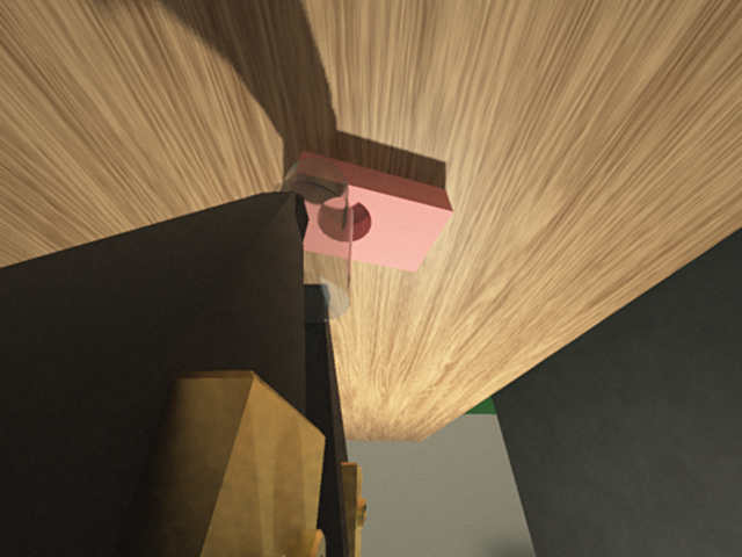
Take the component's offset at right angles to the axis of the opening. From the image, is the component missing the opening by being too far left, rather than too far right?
Yes
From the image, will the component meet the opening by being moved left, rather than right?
No
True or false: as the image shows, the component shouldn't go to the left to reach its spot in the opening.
True
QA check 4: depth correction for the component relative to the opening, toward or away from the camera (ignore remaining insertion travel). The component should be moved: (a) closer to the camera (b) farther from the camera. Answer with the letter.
b
